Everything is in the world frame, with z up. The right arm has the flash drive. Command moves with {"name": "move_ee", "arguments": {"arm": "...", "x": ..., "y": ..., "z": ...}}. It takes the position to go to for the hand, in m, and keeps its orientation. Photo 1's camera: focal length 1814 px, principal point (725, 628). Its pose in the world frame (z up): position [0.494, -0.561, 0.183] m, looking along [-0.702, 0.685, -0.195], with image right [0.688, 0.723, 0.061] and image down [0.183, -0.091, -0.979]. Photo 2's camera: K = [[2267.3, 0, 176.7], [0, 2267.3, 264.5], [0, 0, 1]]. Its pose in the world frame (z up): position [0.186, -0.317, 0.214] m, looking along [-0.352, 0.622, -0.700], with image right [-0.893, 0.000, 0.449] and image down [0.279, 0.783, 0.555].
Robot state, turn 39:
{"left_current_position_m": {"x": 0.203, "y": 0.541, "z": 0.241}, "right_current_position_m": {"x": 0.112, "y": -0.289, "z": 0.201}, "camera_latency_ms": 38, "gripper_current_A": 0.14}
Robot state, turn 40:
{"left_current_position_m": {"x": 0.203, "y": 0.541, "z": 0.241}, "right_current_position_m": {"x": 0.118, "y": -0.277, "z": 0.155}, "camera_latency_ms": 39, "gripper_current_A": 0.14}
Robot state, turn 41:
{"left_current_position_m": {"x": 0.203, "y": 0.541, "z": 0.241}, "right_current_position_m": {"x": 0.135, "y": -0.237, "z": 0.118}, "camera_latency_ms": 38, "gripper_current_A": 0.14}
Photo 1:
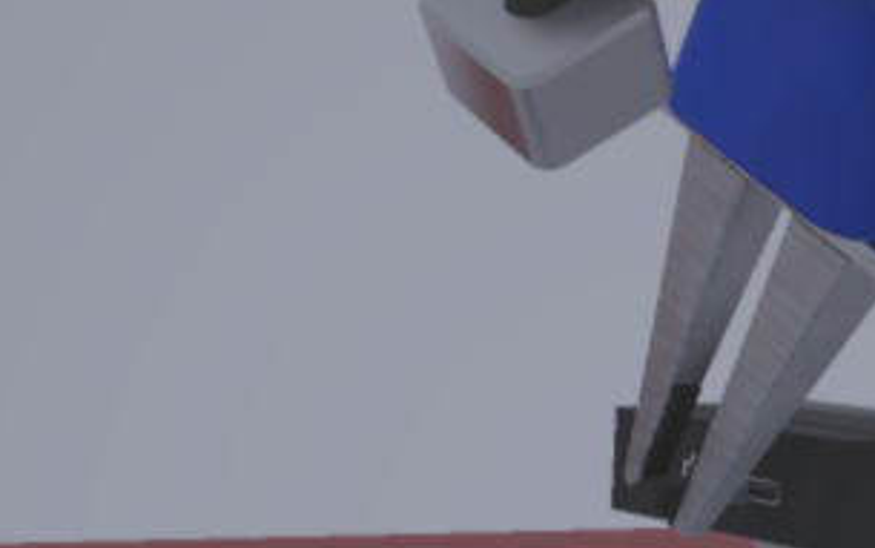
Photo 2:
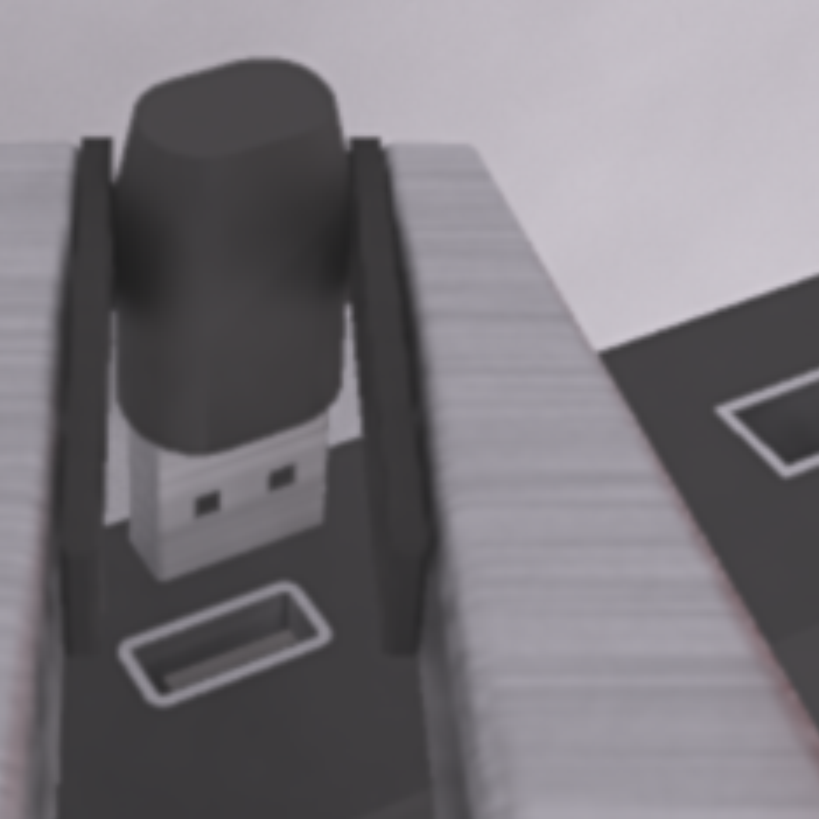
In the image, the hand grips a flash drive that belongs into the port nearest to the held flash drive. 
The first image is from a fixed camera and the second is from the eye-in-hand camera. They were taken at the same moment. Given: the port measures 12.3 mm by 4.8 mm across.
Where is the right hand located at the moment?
{"x": 0.135, "y": -0.237, "z": 0.118}
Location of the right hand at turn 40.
{"x": 0.118, "y": -0.277, "z": 0.155}
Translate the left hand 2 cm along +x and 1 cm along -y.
{"name": "move_ee", "arguments": {"arm": "left", "x": 0.223, "y": 0.531, "z": 0.241}}
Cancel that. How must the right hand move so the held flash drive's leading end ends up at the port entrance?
{"name": "move_ee", "arguments": {"arm": "right", "x": 0.135, "y": -0.226, "z": 0.118}}
